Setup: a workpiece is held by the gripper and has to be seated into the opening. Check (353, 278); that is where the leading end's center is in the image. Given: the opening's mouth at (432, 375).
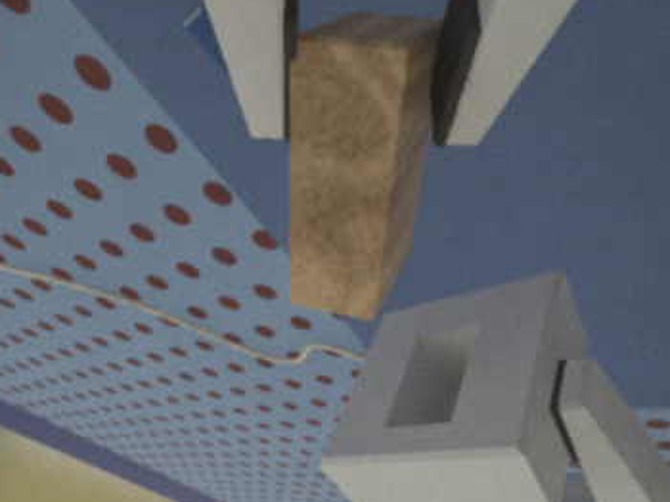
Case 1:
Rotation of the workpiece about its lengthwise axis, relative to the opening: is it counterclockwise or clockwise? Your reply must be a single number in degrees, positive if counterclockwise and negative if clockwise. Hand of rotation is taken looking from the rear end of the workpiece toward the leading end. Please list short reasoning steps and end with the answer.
Across its leading end, its midline runs from (318, 271) to (390, 285)
Matched to the opening, that would run from (319, 269) to (389, 286)
So it's rolled about 6° counterclockwise
Final answer: 6
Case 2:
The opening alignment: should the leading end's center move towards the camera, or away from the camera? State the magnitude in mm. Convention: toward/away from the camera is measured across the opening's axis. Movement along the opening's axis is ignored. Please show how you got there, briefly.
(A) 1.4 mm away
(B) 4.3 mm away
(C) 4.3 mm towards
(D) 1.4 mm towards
Leading end at (353, 278), opening at (432, 375)
Gap along the axis ≈ 32.5 mm
Pushed straight in, it lands at (426, 393)
Its miss has a component of 11.8 px towards the camera
Scale that way ≈ 2.75 px/mm
Offset = 11.8 / 2.75 = 4.3 mm
Final answer: B
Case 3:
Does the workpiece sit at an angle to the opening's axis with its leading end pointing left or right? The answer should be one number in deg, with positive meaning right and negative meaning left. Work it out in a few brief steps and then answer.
Leading end at (353, 278)
30 mm back along its center line: (370, 90)
If it were straight, that would be at (258, 125)
The difference has a component of 115.8 px right
At about 6.93 px/mm, that's 115.8 / 6.93 = 16.7 mm
Its rear end leans asin(16.7 / 30) = 34° that way, so its leading end points left
Final answer: -34
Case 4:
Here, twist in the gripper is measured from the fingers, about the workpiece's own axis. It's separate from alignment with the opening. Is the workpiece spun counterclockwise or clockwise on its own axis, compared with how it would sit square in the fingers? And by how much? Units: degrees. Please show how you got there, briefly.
Across its leading end, its midline runs from (318, 271) to (390, 285)
Square in the fingers, that would run from (316, 277) to (391, 279)
So it's rolled about 20° clockwise
Final answer: clockwise, 20°
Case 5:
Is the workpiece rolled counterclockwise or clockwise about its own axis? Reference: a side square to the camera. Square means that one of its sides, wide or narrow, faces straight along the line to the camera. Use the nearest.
clockwise
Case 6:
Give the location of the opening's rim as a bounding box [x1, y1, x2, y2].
[383, 324, 480, 428]
